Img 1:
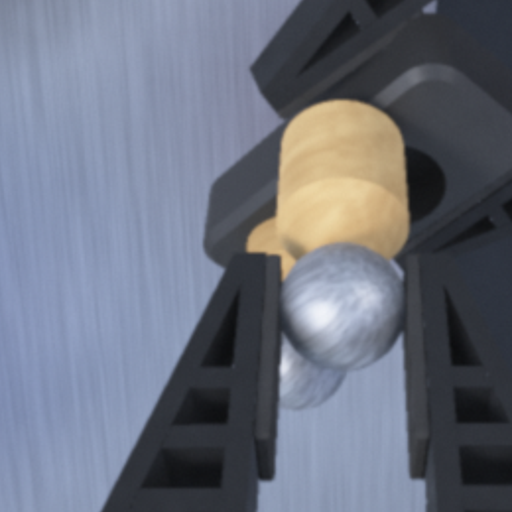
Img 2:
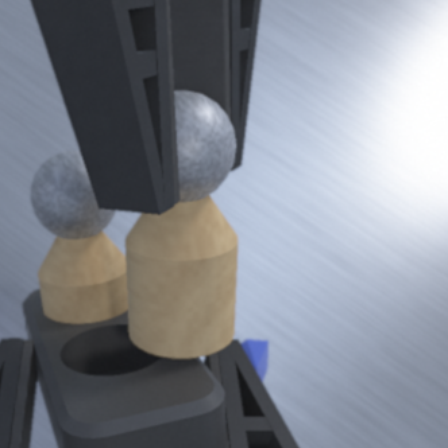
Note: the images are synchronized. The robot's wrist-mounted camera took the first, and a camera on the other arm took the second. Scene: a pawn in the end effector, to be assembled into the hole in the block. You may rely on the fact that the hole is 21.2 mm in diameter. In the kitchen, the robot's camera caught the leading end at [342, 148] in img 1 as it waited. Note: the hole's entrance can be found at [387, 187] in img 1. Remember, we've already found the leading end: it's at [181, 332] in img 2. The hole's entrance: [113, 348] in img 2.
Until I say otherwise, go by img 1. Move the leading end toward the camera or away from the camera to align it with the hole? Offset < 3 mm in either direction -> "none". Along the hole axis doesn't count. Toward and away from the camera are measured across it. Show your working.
Img 1: leading end at [342, 148], hole at [387, 187]
Img 2: leading end at [181, 332], hole at [113, 348]
Let g be the gap along the axis, d the offset away from img 1's camera, and s the offset to the right in img 1
s ≈ -7.8 mm
In img 1 it looks -7.0 mm out along the axis: 0.7 g + 0.71 d + 0.02 s = -7.0
In img 2 it looks 13.7 mm across the axis (right is positive): -0.83 d - 0.56 s = 13.7
Solving: g = 1.6 mm, d = -11.2 mm
Answer: away

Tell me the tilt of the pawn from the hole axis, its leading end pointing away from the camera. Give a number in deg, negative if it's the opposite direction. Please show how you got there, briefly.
Leading end at [342, 148]
30 mm back along its center line: [342, 275]
If it were straight, that would be at [342, 283]
The difference has a component of 7.3 px toward the camera
At about 4.32 px/mm, that's 7.3 / 4.32 = 1.7 mm
Its rear end leans asin(1.7 / 30) = 3° that way, so its leading end points away from the camera
Answer: +3
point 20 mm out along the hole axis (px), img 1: [391, 271]
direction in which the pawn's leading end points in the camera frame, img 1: [-0.04, -0.71, 0.70]
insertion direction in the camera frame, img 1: [-0.03, -0.75, 0.66]
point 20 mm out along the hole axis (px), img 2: [102, 253]
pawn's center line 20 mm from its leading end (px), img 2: [181, 237]
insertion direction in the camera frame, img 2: [0.08, 0.88, 0.46]
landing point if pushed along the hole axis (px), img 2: [182, 340]
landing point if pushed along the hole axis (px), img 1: [342, 141]

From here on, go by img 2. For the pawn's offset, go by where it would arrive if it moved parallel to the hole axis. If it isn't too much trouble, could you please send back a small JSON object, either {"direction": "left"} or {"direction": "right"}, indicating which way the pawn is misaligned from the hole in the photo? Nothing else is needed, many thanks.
{"direction": "right"}

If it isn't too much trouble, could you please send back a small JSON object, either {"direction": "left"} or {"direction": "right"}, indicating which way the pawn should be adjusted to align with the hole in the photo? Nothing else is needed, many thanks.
{"direction": "left"}

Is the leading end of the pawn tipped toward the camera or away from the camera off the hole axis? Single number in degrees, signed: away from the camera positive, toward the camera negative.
+2
